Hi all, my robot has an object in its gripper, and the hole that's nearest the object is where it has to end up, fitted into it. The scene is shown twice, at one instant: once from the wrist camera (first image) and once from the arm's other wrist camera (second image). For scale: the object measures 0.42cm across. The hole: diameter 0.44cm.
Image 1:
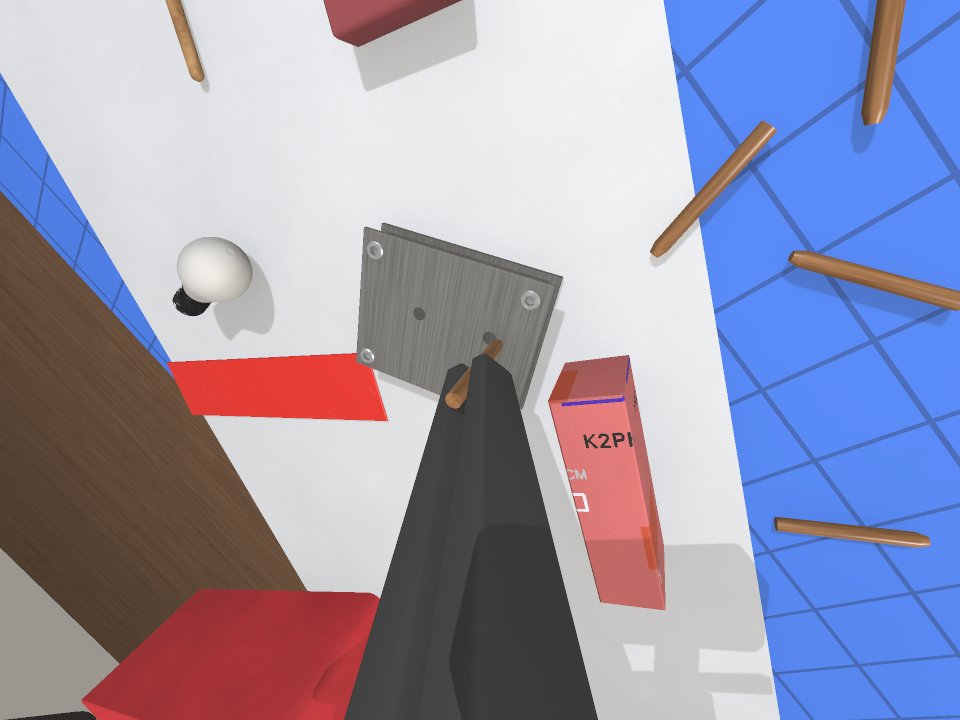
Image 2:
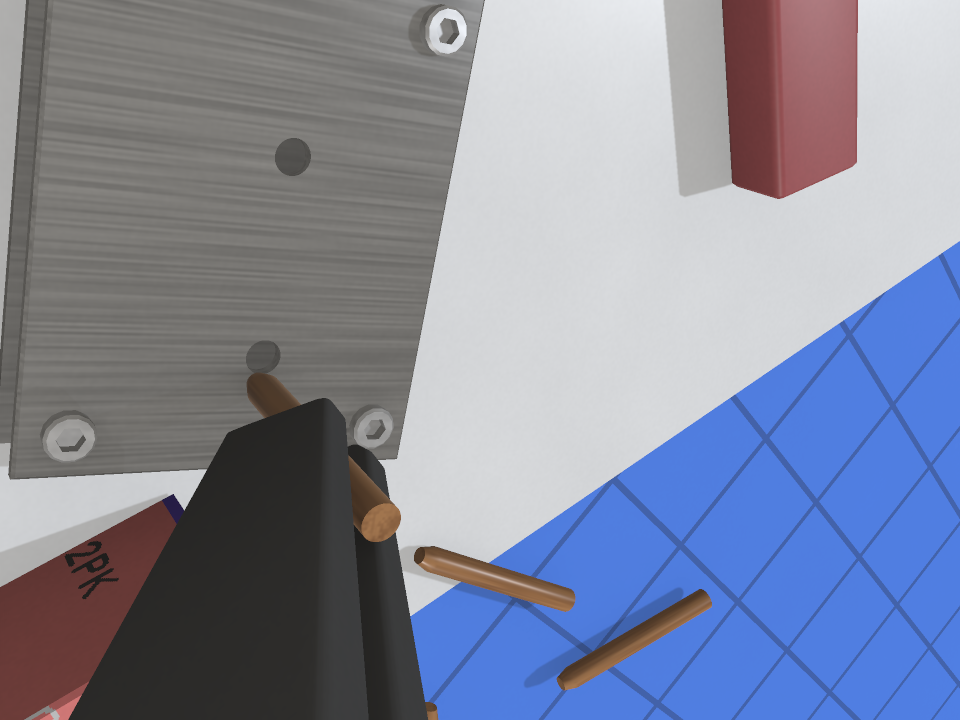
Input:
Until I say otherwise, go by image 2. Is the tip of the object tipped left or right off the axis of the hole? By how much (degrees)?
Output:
Right, 1 degree
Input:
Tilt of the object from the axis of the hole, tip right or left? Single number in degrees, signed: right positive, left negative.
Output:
1
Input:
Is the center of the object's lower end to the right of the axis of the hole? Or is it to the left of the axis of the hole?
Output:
Left
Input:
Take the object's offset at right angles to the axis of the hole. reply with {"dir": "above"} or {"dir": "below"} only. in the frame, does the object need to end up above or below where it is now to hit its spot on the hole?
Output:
{"dir": "above"}
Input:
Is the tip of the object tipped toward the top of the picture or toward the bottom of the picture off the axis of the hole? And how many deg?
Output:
Up, 1 degree
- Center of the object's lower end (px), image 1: (498, 343)
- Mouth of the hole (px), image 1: (489, 338)
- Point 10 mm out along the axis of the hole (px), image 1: (477, 350)
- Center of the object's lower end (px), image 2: (257, 382)
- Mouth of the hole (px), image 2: (263, 357)
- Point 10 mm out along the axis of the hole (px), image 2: (294, 387)
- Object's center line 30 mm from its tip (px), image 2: (359, 497)
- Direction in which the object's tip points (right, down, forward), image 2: [-0.51, -0.36, 0.78]
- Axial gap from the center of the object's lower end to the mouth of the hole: 0 mm
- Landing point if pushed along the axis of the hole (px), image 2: (256, 382)
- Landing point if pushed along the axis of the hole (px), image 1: (498, 343)
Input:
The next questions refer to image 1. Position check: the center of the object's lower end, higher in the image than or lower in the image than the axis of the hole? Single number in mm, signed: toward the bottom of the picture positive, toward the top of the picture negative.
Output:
1
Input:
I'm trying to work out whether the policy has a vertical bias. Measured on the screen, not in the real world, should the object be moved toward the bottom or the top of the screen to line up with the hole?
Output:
Top
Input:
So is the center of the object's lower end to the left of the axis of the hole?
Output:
No
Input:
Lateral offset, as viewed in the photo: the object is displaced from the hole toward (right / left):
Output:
Right
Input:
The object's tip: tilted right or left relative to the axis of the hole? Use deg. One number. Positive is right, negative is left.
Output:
-1
